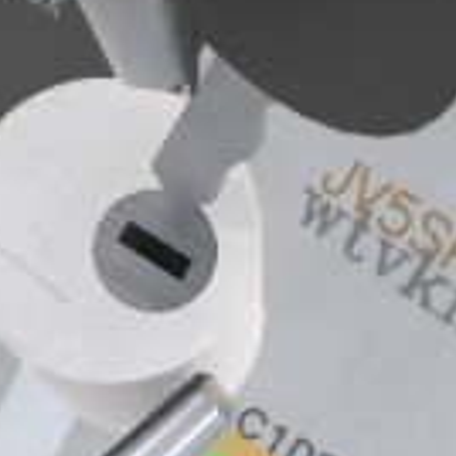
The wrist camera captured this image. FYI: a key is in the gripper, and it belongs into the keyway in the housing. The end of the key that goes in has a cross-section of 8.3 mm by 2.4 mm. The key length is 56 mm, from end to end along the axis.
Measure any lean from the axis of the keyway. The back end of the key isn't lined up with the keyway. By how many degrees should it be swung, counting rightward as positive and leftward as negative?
-20°
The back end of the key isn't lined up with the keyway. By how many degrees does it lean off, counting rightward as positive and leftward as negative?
+20°
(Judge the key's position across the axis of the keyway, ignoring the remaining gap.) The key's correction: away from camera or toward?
Toward the camera.
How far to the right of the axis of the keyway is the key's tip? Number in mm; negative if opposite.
4.3
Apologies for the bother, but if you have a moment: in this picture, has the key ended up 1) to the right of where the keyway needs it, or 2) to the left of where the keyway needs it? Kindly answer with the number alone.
1
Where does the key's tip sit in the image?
(180, 191)
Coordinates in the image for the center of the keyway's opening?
(155, 250)
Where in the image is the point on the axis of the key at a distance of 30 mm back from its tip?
(269, 60)
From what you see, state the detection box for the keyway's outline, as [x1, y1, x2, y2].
[116, 220, 194, 281]
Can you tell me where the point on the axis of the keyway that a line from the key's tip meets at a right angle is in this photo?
(151, 238)
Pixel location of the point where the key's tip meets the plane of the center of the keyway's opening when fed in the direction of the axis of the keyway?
(183, 204)
